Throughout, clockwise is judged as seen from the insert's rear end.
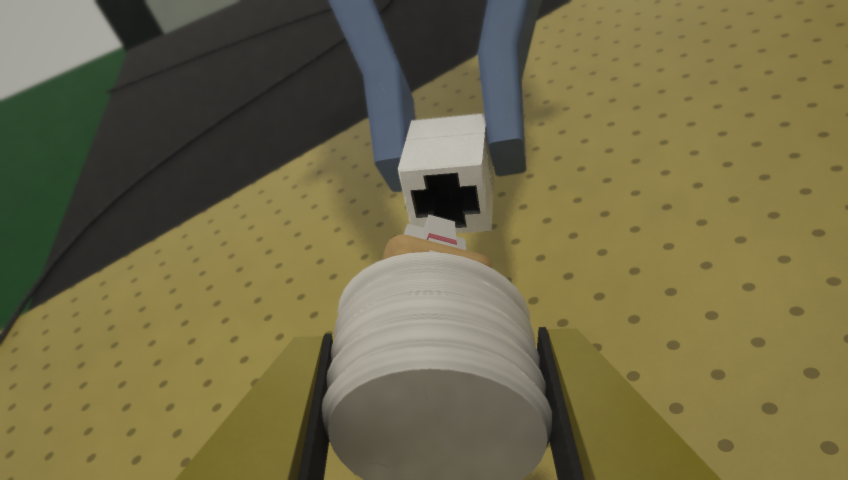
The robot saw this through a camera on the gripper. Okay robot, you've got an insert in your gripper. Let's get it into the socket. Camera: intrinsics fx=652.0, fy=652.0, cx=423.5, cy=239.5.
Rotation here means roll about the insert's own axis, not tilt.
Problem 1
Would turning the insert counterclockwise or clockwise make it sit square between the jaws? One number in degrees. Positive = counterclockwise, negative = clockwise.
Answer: 20

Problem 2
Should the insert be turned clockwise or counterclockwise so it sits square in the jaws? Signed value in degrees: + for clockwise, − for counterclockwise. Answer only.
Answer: -20
